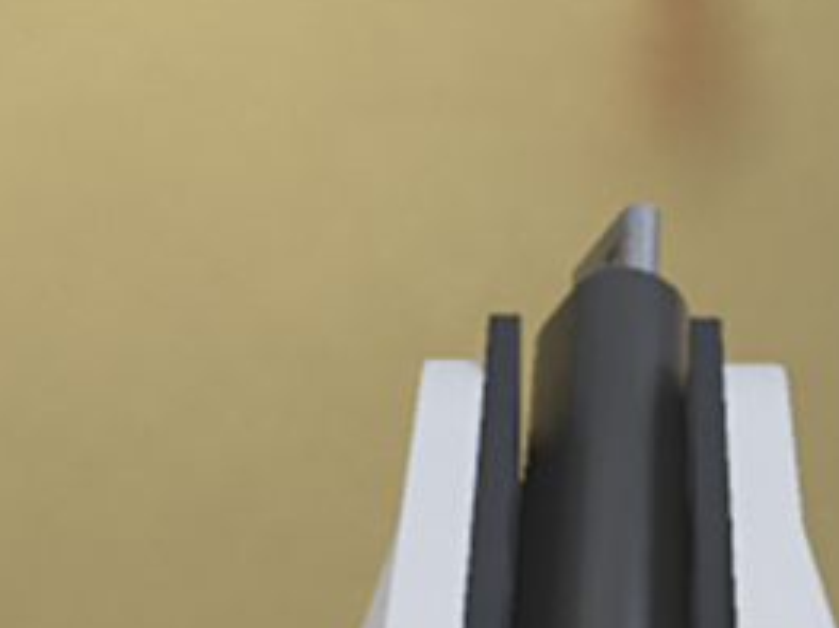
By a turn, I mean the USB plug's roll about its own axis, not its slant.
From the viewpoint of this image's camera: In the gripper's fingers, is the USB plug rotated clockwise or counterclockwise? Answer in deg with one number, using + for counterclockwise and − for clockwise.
-31
